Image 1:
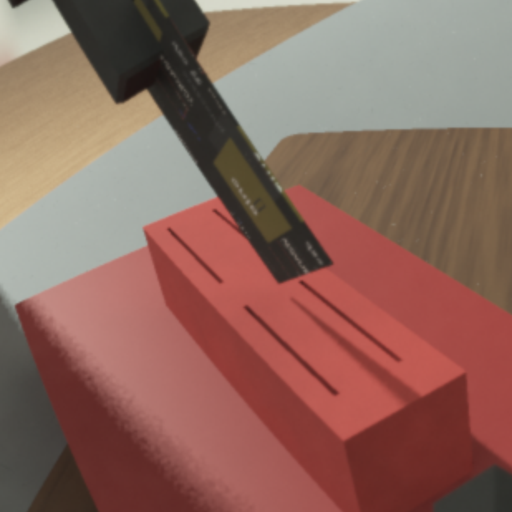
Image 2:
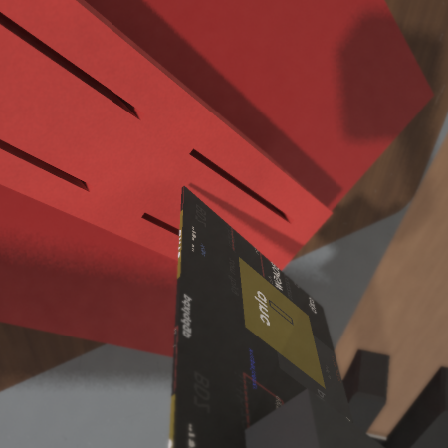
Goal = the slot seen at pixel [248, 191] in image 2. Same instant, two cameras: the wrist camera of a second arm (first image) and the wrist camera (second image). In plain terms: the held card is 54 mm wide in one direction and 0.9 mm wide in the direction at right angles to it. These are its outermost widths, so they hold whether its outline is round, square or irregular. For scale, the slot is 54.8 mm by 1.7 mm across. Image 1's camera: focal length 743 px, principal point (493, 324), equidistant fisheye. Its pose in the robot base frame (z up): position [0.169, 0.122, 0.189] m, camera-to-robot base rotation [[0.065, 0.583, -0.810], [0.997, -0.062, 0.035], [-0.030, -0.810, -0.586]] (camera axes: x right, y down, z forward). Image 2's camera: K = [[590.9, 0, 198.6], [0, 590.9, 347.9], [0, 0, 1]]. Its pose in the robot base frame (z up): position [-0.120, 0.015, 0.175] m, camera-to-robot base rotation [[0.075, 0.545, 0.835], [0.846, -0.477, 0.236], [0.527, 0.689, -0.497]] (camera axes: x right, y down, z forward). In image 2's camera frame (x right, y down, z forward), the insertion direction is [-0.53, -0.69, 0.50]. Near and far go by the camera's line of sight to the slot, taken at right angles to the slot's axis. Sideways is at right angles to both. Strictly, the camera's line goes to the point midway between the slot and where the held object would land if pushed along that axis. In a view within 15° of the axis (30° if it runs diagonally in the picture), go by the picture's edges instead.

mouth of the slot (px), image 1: (345, 317)
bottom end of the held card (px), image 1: (302, 275)
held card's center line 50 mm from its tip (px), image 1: (199, 124)
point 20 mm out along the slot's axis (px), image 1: (335, 257)
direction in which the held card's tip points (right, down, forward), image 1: [0.53, 0.80, 0.28]
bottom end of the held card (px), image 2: (257, 251)
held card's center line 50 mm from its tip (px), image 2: (276, 381)
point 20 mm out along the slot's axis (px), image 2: (291, 233)
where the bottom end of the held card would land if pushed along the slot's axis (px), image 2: (222, 214)
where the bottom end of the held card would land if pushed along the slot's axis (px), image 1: (313, 326)
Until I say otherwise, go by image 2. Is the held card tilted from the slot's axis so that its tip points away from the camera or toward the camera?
away
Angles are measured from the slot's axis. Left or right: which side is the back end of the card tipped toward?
Left
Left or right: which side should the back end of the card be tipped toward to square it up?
Right
